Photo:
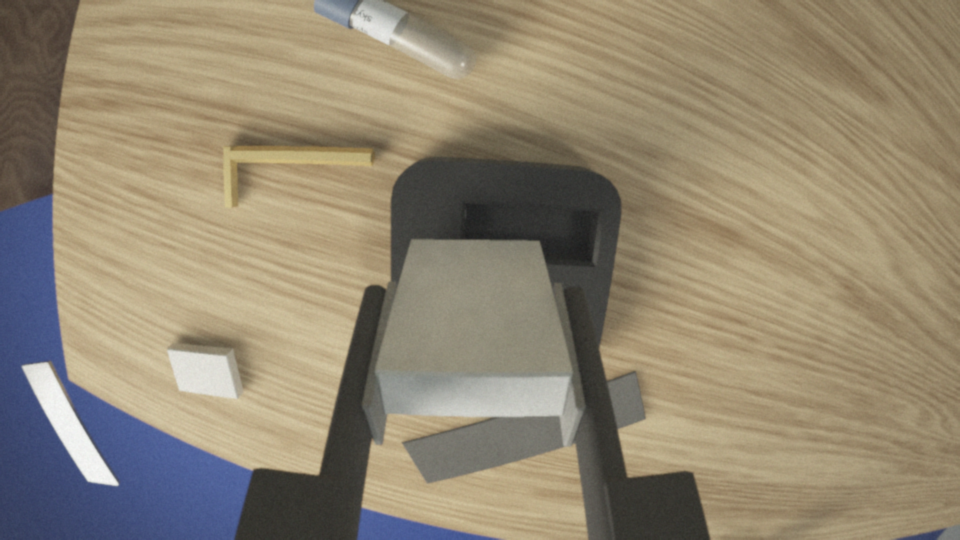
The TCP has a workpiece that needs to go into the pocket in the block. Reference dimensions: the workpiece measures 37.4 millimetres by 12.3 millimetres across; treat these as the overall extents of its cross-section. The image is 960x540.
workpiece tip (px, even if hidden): (475, 257)
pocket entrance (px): (531, 234)
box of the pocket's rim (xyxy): [463, 204, 599, 263]
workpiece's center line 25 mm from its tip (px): (474, 304)
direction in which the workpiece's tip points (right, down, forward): [0.00, -0.50, 0.87]
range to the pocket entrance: 14.1 cm
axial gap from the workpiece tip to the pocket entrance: 6.1 mm
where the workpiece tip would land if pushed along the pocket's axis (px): (475, 251)
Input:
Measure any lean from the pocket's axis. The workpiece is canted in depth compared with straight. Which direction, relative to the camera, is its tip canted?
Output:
Toward the camera
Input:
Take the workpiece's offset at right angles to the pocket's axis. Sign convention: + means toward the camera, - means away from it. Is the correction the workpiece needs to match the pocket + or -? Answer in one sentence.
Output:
The correction is +.
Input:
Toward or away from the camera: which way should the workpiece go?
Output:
Toward the camera
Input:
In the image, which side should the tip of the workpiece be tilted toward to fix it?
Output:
Left
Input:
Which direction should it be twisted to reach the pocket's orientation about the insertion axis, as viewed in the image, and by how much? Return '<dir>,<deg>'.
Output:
clockwise,3
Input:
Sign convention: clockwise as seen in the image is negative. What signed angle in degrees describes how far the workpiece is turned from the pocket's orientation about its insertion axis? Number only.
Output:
3
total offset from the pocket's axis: 18.4 mm
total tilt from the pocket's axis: 10°
